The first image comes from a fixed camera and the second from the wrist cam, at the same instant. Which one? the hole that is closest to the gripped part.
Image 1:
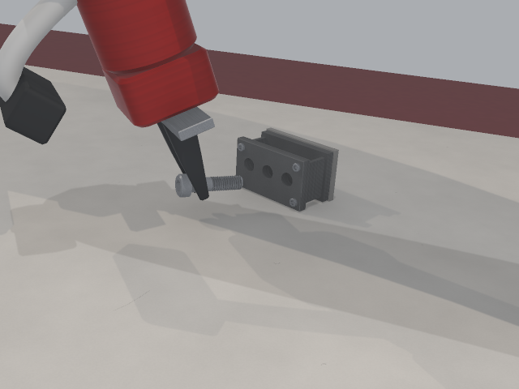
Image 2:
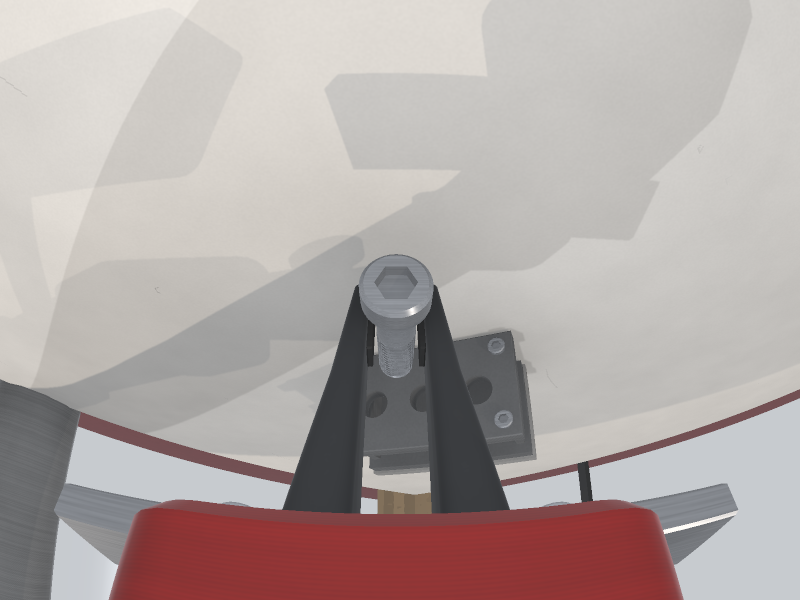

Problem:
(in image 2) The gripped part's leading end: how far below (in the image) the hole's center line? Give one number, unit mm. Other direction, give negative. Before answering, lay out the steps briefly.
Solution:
Tip at x=396, y=362, hole at x=423, y=397
Gap along the axis ≈ 27.0 mm
Pushed straight in, it lands at x=425, y=393
Its miss has a component of 3.7 px toward the top of the picture
Scale that way ≈ 2.71 px/mm
Offset = 3.7 / 2.71 = 1.4 mm
Final answer: -1.4
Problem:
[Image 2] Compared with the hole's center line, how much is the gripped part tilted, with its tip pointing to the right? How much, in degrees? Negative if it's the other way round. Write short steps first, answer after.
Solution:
Tip at x=396, y=362
30 mm back along its center line: x=396, y=315
If it were straight, that would be at x=349, y=312
The difference has a component of 43.7 px to the right
At about 3.95 px/mm, that's 43.7 / 3.95 = 11.1 mm
Its rear end leans asin(11.1 / 30) = 22° that way, so its tip points to the left
Final answer: -22
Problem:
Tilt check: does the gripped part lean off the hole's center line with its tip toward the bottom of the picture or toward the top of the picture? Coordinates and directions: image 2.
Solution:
Up
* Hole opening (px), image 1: x=267, y=172
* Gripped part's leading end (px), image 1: x=240, y=182
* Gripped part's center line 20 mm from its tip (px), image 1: x=213, y=183
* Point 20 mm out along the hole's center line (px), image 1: x=247, y=178
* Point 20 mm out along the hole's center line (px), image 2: x=403, y=376
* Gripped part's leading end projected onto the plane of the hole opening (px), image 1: x=266, y=173
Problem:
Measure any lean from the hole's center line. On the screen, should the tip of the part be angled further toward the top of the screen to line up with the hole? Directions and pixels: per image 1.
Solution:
Yes
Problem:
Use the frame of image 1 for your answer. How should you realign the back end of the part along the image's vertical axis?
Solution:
Tilt it down
